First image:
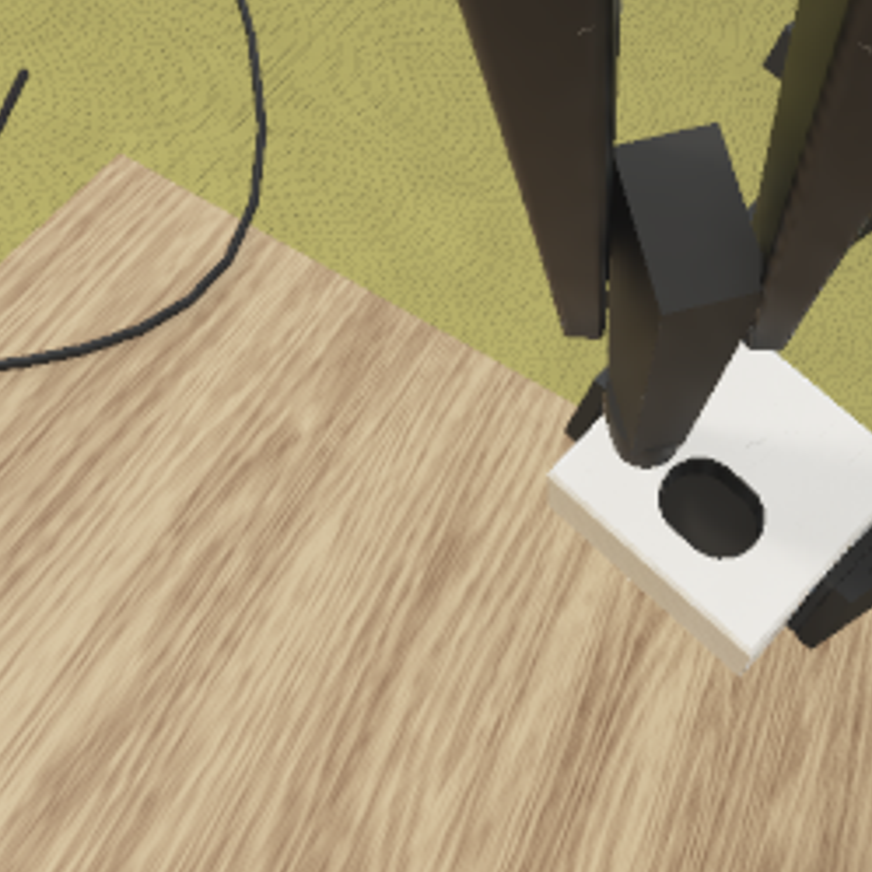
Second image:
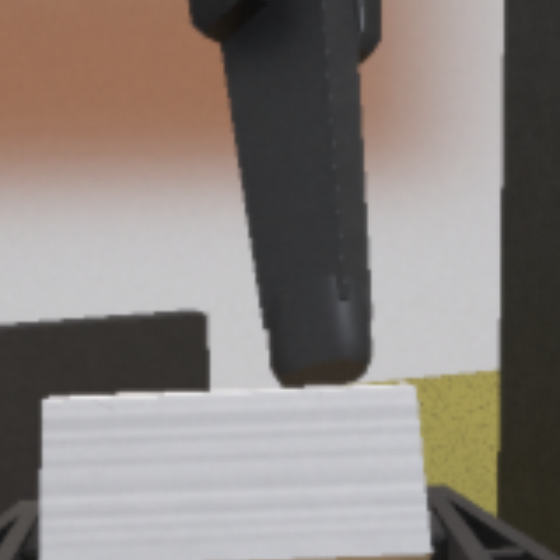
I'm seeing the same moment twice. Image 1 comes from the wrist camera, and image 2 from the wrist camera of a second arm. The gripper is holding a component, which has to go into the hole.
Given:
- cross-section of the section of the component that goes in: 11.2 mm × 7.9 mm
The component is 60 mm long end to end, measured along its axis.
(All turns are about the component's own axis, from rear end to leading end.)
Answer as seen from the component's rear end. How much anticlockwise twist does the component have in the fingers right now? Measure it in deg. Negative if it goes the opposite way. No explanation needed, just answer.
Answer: 19

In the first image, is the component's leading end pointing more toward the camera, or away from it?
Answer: away

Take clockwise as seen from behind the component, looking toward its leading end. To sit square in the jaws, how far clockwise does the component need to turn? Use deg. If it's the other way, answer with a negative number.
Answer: 19

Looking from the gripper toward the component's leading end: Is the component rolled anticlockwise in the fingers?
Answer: yes
